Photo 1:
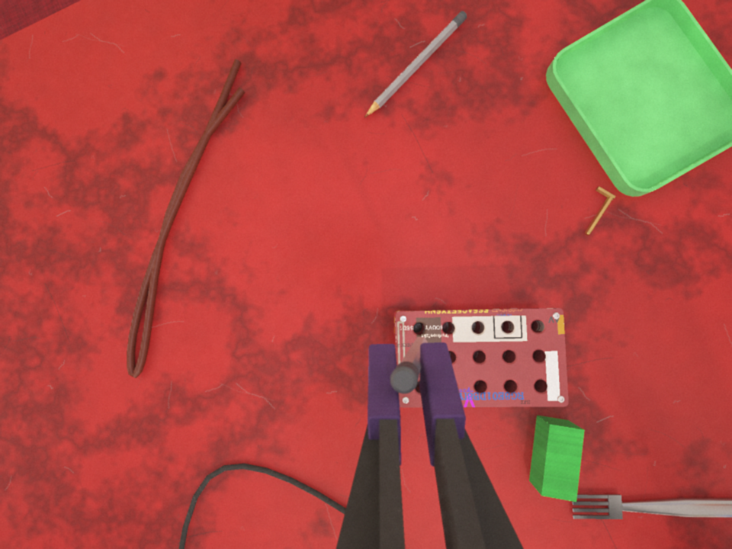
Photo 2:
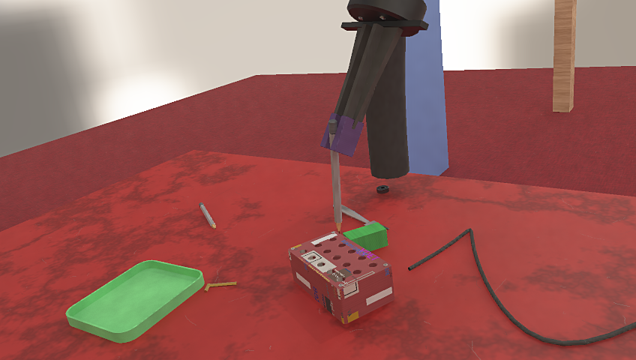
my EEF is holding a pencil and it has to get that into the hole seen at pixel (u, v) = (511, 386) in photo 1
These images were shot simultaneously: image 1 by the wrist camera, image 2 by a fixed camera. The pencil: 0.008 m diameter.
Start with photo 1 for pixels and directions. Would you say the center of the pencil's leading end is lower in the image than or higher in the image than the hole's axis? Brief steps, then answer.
Leading end at (422, 340), hole at (511, 386)
Gap along the axis ≈ 55.5 mm
Pushed straight in, it lands at (415, 334)
Its miss has a component of 51.5 px toward the top of the picture
Scale that way ≈ 1.37 px/mm
Offset = 51.5 / 1.37 = 37.6 mm
=> Higher
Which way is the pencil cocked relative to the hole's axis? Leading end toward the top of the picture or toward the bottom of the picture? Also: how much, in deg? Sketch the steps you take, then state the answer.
Leading end at (422, 340)
50 mm back along its center line: (417, 350)
If it were straight, that would be at (432, 349)
The difference has a component of 0.8 px toward the bottom of the picture
At about 2.08 px/mm, that's 0.8 / 2.08 = 0.4 mm
Its tail end leans asin(0.4 / 50) = 0° that way
=> 0°
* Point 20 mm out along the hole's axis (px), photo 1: (520, 392)
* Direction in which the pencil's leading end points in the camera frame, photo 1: [0.20, 0.06, 0.98]
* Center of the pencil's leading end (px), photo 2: (339, 233)
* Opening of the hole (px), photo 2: (341, 244)
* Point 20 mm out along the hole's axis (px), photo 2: (339, 230)
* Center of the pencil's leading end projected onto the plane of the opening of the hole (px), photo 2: (345, 278)
